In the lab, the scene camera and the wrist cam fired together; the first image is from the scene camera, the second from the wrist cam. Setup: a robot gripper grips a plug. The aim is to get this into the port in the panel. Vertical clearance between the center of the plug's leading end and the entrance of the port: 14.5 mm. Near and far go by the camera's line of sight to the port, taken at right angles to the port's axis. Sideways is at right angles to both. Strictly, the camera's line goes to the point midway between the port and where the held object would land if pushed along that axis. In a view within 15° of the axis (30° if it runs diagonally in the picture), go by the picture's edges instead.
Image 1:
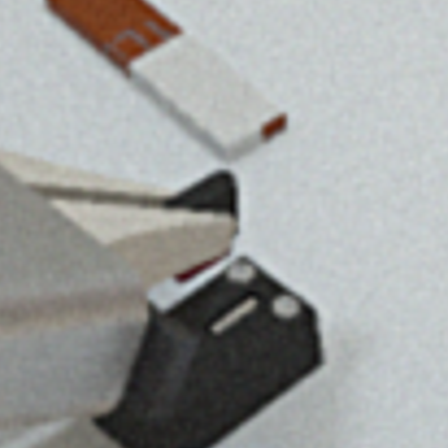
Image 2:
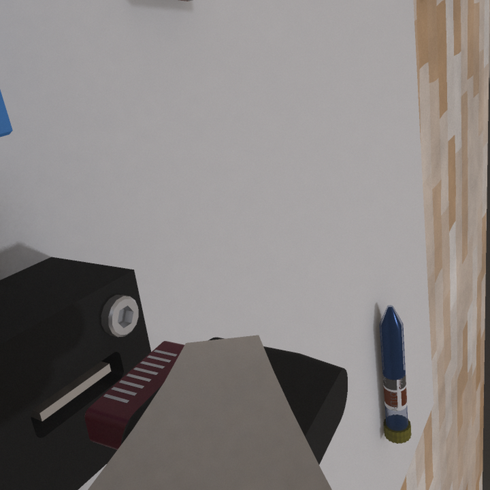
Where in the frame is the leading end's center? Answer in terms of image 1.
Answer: (201, 266)
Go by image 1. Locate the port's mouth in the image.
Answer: (233, 313)
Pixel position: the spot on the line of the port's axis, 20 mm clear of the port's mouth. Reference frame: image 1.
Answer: (224, 258)
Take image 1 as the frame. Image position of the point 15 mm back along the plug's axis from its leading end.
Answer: (200, 222)
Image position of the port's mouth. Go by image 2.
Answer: (81, 392)
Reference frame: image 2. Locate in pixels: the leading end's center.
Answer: (130, 386)
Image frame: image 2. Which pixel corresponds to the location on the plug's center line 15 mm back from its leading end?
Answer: (235, 414)
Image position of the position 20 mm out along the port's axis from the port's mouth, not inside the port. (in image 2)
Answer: (185, 428)
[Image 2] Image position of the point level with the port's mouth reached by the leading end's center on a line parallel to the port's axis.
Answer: (57, 363)
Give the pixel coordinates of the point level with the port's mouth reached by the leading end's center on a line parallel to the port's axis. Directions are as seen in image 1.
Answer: (208, 305)
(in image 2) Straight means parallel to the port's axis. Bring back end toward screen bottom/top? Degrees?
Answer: Toward screen bottom, 2°
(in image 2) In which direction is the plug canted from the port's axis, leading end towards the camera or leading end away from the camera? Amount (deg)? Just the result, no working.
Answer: 6° towards
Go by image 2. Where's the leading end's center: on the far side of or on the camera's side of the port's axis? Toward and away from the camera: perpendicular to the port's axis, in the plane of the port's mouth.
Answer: Camera's side
